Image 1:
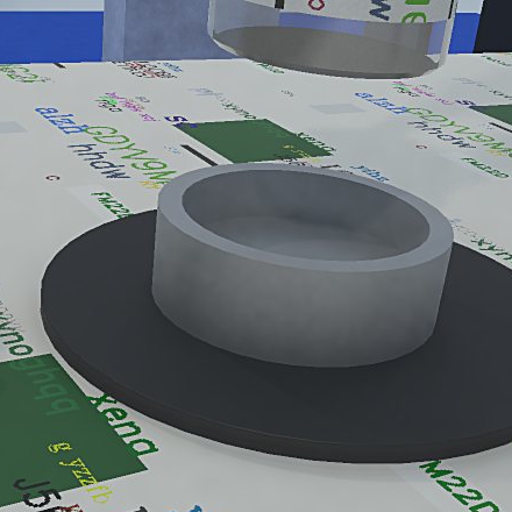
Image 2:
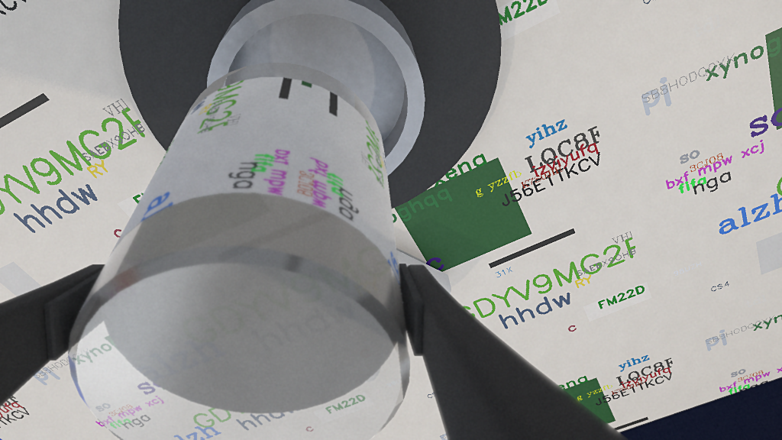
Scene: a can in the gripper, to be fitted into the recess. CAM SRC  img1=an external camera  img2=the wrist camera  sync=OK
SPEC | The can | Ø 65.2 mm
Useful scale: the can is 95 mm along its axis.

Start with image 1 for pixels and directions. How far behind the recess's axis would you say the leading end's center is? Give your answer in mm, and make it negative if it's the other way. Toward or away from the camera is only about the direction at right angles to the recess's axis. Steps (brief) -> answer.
Image 1: leading end at [325, 50], recess at [306, 210]
Image 2: leading end at [285, 157], recess at [317, 106]
Let g be the gap along the axis, d the offset away from image 1's camera, and s the offset to the right in image 1
s ≈ -0.8 mm
In image 1 it looks 43.6 mm out along the axis: 0.94 g + 0.34 d = 43.6
In image 2 it looks -9.0 mm across the axis (right is positive): -1.0 d + 0.03 s = -9.0
Solving: g = 43.1 mm, d = 9.0 mm
Final answer: 9.0
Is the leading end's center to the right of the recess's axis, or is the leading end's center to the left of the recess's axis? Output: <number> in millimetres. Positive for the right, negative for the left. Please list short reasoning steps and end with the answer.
Leading end at [325, 50], recess at [306, 210]
Gap along the axis ≈ 43.1 mm
Pushed straight in, it lands at [304, 200]
Its miss has a component of 2.7 px to the left
Scale that way ≈ 3.46 px/mm
Offset = 2.7 / 3.46 = 0.8 mm
Final answer: -0.8
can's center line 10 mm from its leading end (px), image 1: [330, 12]
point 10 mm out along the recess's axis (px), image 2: [316, 117]
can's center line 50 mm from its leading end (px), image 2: [268, 248]
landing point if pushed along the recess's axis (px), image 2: [294, 105]
